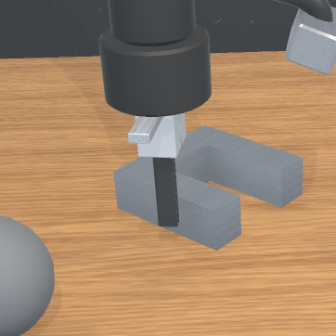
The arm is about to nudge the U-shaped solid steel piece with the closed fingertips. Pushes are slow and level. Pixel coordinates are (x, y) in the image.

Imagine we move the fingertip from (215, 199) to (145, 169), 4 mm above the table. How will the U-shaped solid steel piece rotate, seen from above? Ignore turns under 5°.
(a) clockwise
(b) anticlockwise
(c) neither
c
